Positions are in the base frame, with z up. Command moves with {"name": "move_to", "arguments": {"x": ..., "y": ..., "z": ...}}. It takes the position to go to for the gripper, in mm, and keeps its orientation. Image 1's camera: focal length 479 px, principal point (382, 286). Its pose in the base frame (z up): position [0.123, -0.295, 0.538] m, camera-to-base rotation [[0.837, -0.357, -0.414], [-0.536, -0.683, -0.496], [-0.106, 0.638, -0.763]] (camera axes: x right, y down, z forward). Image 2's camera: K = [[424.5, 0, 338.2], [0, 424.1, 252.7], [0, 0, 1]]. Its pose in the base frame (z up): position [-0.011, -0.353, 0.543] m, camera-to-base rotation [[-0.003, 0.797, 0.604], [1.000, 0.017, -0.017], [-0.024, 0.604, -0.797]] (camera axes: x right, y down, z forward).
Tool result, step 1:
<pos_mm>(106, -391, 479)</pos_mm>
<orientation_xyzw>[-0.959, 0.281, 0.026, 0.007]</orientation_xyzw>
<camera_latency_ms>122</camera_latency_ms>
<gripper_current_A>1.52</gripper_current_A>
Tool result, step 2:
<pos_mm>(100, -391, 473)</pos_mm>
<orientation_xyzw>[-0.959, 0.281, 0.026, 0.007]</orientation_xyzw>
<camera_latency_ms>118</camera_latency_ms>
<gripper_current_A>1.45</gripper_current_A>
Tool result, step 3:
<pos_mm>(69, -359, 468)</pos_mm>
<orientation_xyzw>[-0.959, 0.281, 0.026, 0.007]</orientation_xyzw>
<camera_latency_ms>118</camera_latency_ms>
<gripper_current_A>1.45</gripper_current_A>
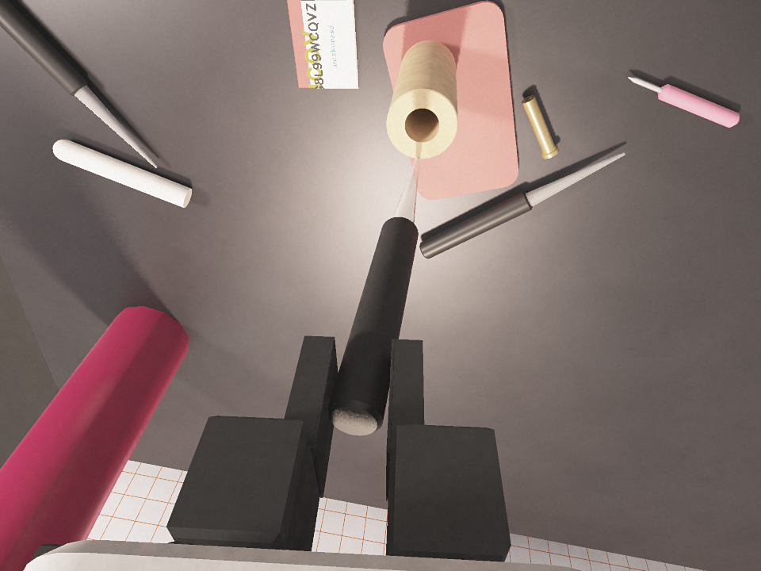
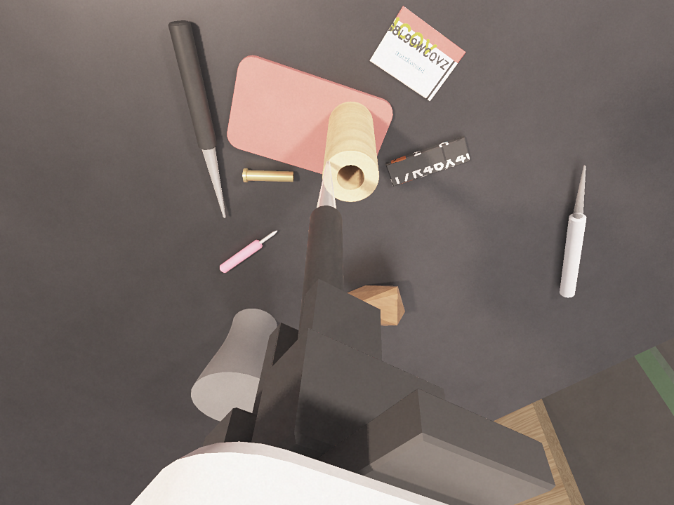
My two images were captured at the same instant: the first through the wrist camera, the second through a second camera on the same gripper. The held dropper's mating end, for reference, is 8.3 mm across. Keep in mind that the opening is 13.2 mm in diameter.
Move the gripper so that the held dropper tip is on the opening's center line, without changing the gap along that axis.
{"name": "move_to", "arguments": {"x": 77, "y": -348, "z": 468}}
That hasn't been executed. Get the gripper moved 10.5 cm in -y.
{"name": "move_to", "arguments": {"x": 69, "y": -464, "z": 468}}
